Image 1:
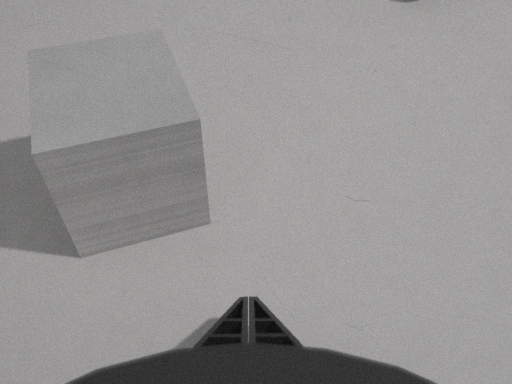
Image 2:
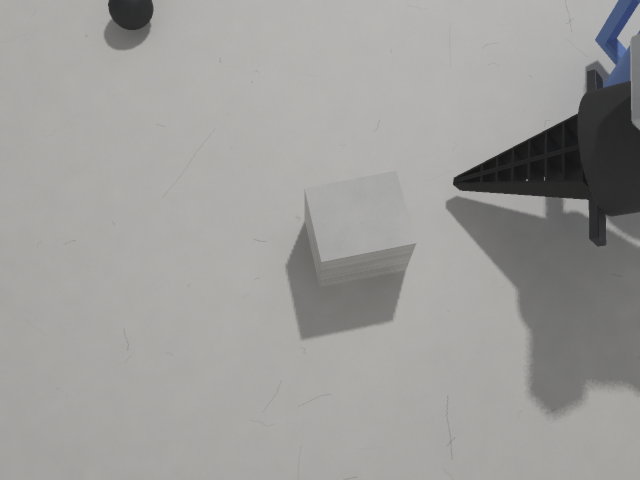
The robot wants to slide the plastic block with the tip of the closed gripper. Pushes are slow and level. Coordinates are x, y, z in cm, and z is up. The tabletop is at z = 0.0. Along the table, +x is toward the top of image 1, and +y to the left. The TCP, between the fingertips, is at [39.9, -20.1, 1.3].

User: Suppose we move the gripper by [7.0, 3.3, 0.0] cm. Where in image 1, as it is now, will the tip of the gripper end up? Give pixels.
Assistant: [172, 160]

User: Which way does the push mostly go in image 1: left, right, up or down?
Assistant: up

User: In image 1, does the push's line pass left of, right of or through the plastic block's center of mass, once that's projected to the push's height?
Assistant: Right of it

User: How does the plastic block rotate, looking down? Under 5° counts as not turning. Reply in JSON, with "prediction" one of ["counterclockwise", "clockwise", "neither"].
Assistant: {"prediction": "counterclockwise"}

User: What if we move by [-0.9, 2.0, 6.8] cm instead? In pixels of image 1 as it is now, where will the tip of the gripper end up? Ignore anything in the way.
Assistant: [148, 189]

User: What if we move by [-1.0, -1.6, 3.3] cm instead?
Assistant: [311, 286]

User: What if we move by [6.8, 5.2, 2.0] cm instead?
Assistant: [116, 127]

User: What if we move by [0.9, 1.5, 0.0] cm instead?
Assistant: [203, 288]
